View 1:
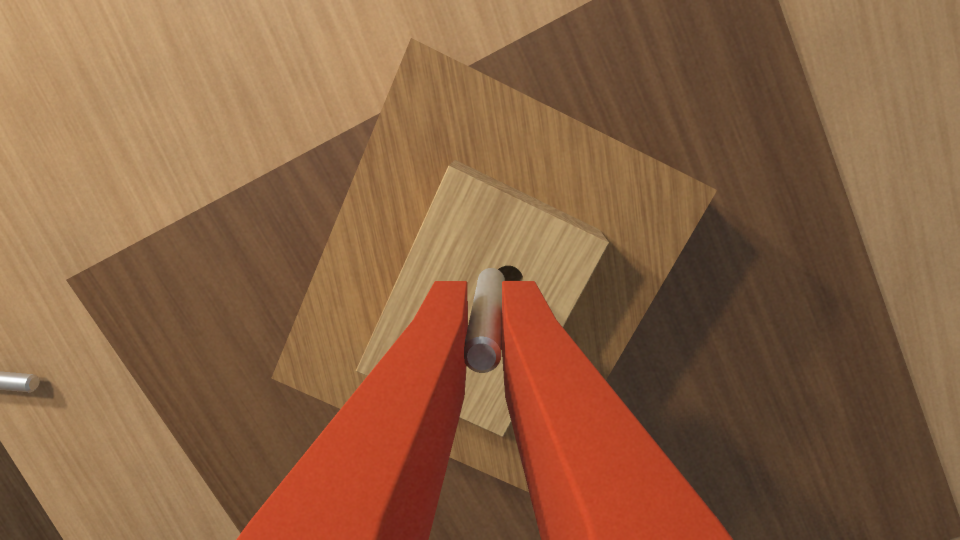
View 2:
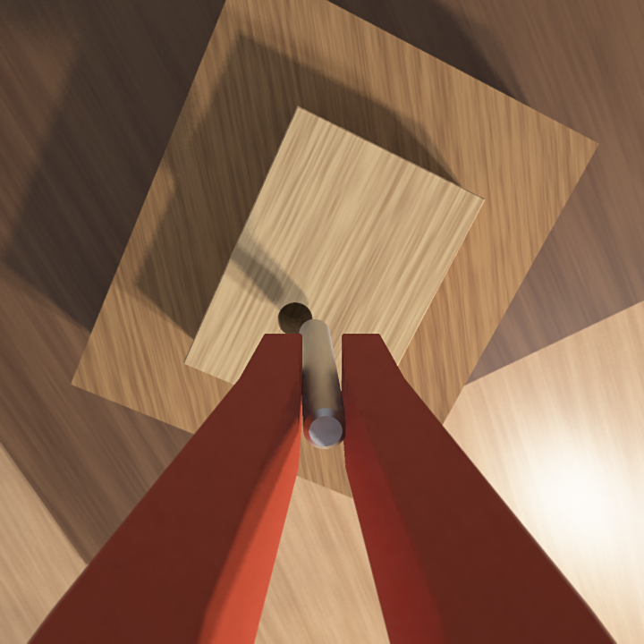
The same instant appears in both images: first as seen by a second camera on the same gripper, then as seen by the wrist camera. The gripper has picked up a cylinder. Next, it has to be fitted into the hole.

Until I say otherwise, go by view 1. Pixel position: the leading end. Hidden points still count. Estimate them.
[491, 279]

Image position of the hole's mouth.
[508, 280]

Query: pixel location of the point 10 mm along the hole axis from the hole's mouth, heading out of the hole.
[507, 290]

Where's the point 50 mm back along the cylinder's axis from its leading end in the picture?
[482, 346]

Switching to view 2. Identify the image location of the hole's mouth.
[295, 319]

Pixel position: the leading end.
[314, 332]

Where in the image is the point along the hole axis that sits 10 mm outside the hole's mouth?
[295, 330]

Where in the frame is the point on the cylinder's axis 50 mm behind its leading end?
[324, 417]

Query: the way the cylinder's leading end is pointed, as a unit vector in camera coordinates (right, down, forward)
[-0.04, -0.28, 0.96]

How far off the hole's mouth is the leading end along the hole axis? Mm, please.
6.1 mm

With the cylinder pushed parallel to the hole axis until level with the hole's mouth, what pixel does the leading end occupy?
[313, 325]

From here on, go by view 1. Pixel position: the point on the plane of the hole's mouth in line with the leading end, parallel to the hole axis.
[492, 274]

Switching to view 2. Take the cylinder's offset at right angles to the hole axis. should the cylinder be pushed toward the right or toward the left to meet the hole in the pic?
toward the left

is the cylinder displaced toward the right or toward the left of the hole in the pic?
toward the right

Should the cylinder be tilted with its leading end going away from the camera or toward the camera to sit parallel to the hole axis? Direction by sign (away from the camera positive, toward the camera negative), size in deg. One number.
+0.7

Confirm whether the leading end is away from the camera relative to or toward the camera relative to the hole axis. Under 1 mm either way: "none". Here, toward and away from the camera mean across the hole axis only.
Away

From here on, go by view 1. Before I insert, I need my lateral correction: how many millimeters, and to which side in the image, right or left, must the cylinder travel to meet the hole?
4.8 mm, right

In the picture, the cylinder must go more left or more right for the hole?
More right
